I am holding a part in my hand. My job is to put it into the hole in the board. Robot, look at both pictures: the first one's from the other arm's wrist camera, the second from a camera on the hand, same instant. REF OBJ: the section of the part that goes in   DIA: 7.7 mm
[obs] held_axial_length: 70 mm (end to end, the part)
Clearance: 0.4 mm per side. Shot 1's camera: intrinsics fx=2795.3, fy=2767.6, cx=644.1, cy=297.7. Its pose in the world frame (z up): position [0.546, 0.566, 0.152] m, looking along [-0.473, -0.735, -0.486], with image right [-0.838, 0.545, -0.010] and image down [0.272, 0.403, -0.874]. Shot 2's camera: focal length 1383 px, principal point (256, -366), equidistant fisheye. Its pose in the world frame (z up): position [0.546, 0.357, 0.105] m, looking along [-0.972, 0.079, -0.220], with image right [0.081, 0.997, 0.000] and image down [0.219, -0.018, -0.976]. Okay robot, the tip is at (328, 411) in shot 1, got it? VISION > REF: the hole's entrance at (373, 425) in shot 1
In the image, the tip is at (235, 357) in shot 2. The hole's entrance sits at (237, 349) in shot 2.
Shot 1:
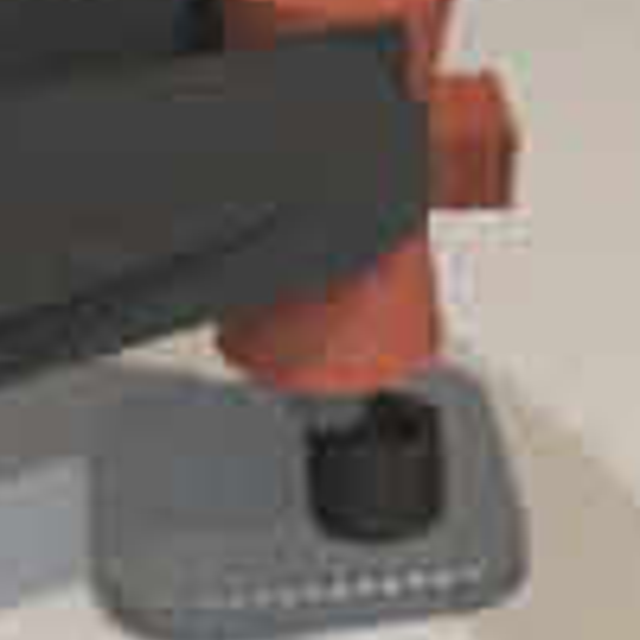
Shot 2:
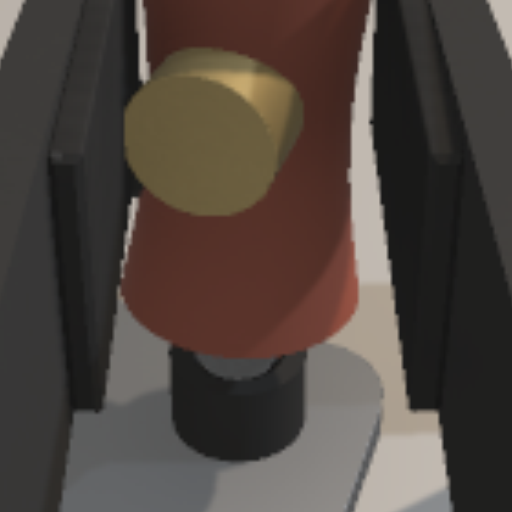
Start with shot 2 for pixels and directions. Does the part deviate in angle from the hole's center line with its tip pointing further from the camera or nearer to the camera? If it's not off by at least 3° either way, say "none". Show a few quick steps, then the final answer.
If it were straight, the part would be seen about 47° from end-on
It's seen about 51° from end-on
Its back end leans 51 - 47 = 4° further from the camera, so its tip points nearer to the camera
So: Nearer

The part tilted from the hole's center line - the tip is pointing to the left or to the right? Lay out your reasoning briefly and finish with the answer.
Tip at (235, 357)
30 mm back along its center line: (252, 72)
If it were straight, that would be at (233, 84)
The difference has a component of 18.9 px to the right
At about 12.42 px/mm, that's 18.9 / 12.42 = 1.5 mm
Its back end leans asin(1.5 / 30) = 3° that way, so its tip points to the left
So: Left

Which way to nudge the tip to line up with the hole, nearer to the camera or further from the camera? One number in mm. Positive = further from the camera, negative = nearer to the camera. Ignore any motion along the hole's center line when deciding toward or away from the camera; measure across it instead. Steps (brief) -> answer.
Shot 2: tip at (235, 357), hole at (237, 349)
Shot 1: tip at (328, 411), hole at (373, 425)
Let g be the gap along the axis, d the offset away from shot 2's camera, and s the offset to the right in shot 2
s ≈ -0.2 mm
In shot 2 it looks -0.8 mm out along the axis: 0.74 g + 0.67 d = -0.8
In shot 1 it looks -4.1 mm across the axis (right is positive): 0.92 d + 0.38 s = -4.1
Solving: g = 2.9 mm, d = -4.4 mm
So: 4.4
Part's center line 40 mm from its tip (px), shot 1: (336, 22)
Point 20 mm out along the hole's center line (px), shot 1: (360, 240)
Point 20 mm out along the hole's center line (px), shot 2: (236, 182)
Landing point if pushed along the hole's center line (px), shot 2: (236, 379)
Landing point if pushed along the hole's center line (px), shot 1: (330, 437)

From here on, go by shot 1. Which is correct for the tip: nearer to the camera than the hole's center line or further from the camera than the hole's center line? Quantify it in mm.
Nearer, 1.5 mm
